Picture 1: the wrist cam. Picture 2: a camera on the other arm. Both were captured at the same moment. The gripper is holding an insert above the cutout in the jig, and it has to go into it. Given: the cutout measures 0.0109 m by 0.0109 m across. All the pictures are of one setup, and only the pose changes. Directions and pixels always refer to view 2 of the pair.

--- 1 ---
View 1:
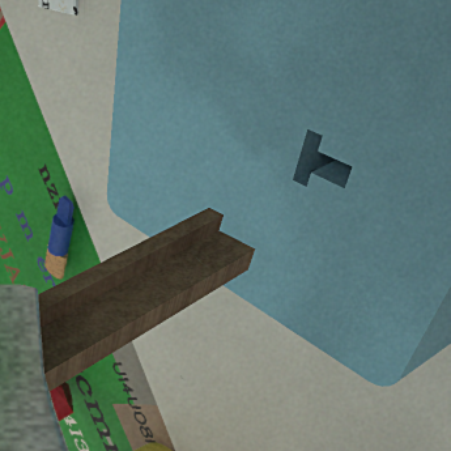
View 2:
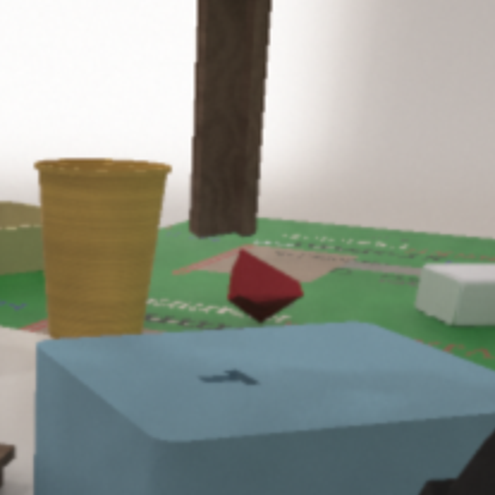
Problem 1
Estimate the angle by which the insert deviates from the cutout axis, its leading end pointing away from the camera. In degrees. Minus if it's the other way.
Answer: 8

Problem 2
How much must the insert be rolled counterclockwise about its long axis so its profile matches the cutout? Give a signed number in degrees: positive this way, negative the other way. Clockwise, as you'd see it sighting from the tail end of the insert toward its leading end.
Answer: 1

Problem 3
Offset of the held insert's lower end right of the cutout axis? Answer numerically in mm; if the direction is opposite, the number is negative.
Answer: -4.4

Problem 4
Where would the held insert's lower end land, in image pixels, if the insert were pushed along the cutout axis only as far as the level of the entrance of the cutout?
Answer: (204, 373)

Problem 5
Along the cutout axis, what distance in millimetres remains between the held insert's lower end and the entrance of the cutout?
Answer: 27.8 mm

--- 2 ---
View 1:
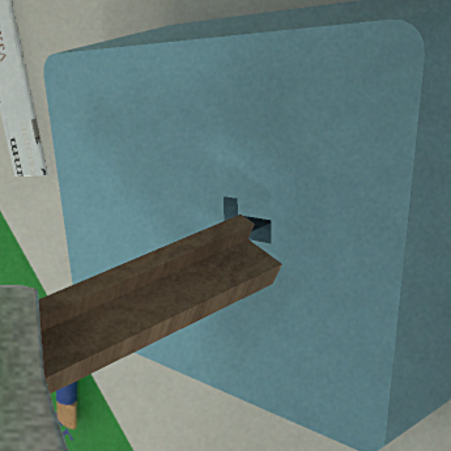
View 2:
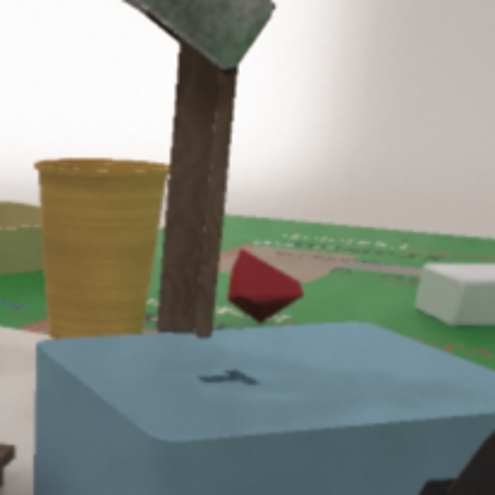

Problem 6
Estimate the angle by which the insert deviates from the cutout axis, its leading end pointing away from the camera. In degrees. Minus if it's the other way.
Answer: 0

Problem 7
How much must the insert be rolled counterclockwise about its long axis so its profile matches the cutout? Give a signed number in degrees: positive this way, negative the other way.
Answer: 25

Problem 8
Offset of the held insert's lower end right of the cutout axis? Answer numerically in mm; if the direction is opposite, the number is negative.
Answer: -9.3

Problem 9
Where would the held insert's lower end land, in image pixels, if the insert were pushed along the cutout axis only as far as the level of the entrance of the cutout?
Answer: (179, 381)

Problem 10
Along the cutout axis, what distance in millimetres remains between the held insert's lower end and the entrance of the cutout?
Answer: 10.1 mm

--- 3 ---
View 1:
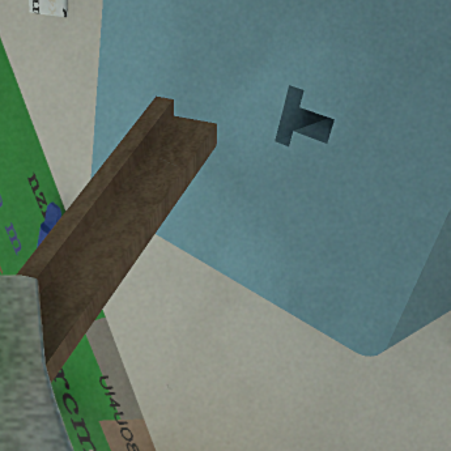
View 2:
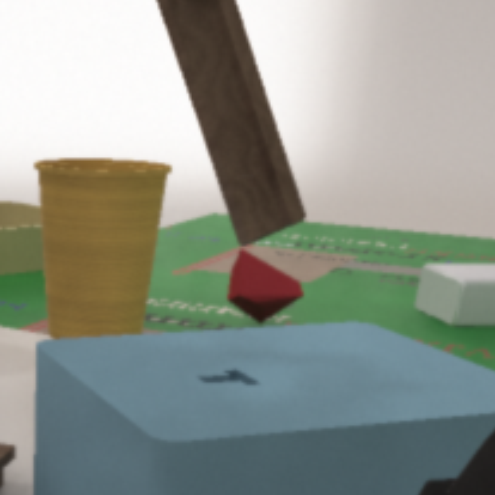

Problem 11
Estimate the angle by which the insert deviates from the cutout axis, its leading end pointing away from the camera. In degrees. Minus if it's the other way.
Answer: -6

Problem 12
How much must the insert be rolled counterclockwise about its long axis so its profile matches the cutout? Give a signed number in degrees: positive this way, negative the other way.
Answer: 1

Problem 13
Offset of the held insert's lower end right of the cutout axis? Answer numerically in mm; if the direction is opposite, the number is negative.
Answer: 5.3

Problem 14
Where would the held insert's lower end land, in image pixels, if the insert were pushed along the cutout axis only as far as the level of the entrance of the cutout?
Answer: (251, 384)

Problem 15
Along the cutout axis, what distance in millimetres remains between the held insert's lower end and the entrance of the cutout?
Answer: 28.7 mm

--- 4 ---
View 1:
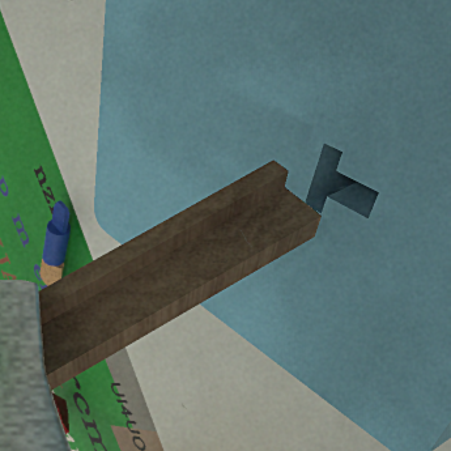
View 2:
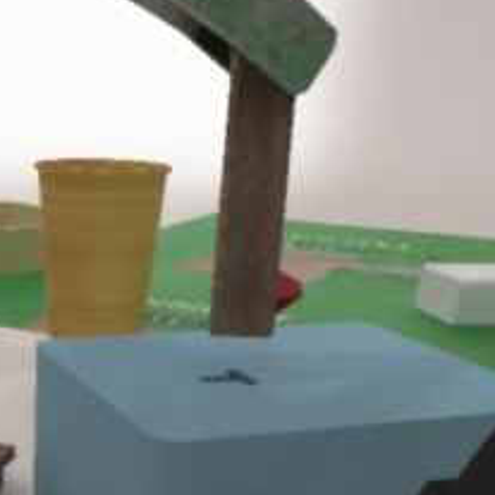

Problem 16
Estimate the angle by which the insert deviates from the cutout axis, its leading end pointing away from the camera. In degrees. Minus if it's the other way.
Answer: -12

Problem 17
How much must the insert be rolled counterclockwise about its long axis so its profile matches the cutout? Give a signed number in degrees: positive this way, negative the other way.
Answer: 6

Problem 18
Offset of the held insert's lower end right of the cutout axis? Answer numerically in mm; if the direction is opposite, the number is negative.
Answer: 1.4

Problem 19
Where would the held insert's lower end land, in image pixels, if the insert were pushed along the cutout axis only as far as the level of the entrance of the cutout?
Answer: (232, 377)

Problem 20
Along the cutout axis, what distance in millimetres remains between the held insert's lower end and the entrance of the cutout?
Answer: 8.5 mm
